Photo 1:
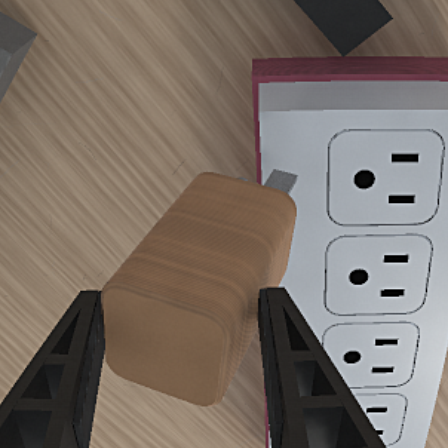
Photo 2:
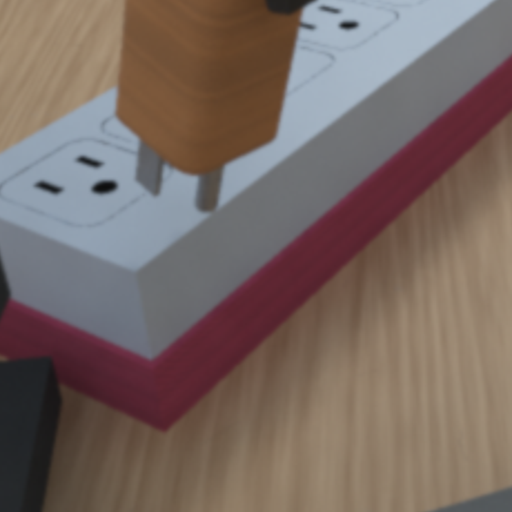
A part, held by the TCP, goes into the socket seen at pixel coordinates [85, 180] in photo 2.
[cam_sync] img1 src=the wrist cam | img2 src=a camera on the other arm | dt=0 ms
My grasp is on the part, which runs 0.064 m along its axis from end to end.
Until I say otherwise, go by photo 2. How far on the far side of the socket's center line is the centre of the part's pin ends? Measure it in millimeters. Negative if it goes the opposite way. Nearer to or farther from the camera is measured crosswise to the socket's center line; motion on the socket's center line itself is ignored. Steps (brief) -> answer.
Photo 2: leading end at [187, 190], socket at [85, 180]
Photo 1: leading end at [263, 190], socket at [385, 179]
Let g be the gap along the axis, d the offset away from photo 2's camera, and s the offset to the right in photo 2
s ≈ 20.8 mm
In photo 2 it looks -6.1 mm out along the axis: 0.86 g + 0.51 d - 0.02 s = -6.1
In photo 1 it looks -7.8 mm out along the axis: 0.48 g + 0.78 d + 0.4 s = -7.8
Solving: g = 8.9 mm, d = -26.1 mm
Answer: -26.1

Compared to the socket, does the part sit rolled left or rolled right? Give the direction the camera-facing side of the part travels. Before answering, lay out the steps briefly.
Across its leading end, its midline runs from [161, 168] to [213, 213]
Matched to the socket, that would run from [157, 171] to [217, 210]
So it's rolled about 9° left
Answer: left

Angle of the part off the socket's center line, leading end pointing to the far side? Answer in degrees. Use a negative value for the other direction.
13
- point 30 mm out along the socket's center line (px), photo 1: [405, 237]
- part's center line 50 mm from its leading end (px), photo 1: [188, 306]
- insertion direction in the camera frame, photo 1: [0.09, -0.56, 0.82]
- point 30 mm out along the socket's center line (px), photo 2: [61, 62]
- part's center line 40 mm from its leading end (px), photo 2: [210, 35]
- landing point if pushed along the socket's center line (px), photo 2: [192, 225]
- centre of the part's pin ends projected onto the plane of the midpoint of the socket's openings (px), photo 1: [263, 174]
